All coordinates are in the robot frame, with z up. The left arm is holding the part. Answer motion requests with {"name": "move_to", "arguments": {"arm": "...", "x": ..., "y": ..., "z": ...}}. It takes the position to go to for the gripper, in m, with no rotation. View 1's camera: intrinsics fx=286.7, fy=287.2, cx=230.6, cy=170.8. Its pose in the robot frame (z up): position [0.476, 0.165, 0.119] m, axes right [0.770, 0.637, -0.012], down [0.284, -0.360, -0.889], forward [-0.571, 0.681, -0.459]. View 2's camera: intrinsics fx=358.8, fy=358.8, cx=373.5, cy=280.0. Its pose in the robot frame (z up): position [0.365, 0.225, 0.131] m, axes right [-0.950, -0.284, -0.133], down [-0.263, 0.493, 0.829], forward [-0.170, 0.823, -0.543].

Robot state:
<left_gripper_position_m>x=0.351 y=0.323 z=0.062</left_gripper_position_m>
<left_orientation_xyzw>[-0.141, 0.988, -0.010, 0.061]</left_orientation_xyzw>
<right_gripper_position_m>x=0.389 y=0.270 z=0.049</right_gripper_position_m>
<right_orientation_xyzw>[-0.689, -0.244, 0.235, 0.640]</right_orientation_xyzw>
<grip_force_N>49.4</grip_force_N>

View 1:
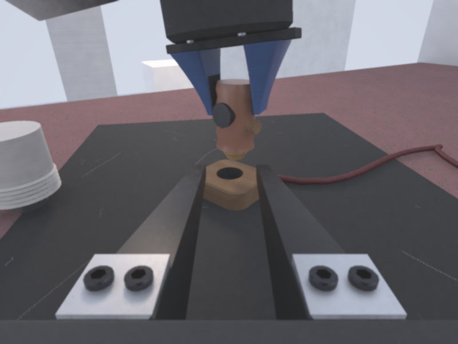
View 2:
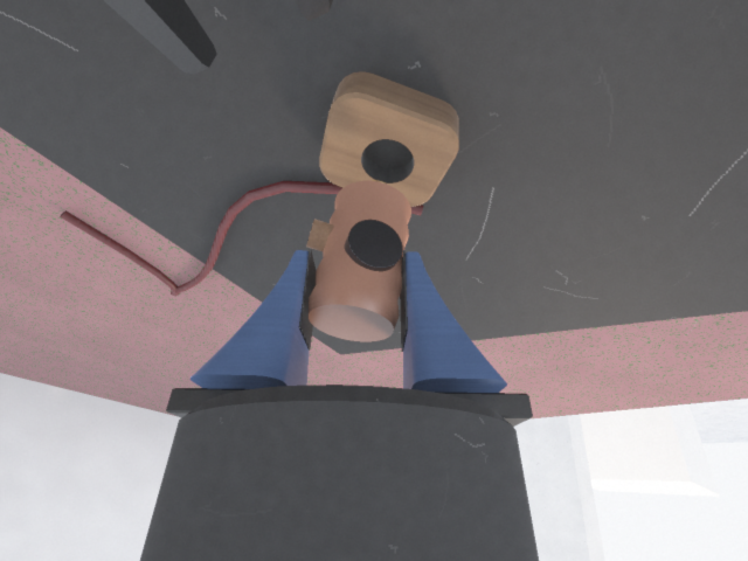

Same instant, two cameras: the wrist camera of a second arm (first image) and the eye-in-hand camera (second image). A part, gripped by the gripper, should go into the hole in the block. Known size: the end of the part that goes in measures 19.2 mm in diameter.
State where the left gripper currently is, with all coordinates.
x=0.351 y=0.323 z=0.062
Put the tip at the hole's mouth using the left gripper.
{"name": "move_to", "arguments": {"arm": "left", "x": 0.350, "y": 0.318, "z": 0.050}}
